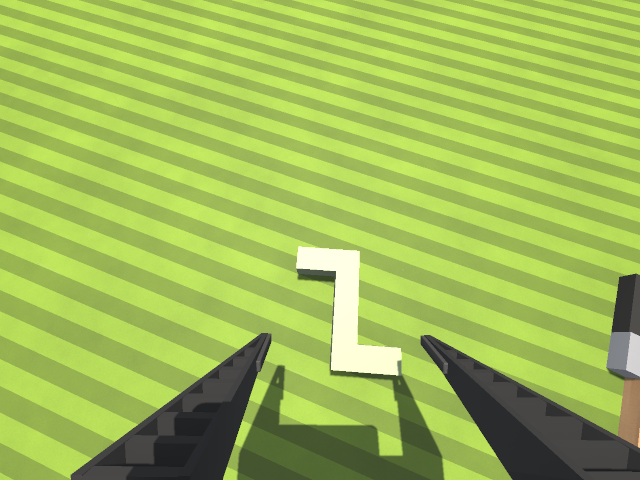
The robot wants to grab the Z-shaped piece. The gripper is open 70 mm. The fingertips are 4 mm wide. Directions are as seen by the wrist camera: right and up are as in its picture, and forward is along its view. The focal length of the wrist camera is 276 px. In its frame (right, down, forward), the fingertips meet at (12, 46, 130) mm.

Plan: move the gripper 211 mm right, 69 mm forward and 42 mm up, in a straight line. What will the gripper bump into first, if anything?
Nothing

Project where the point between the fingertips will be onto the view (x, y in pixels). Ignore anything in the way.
(628, 246)
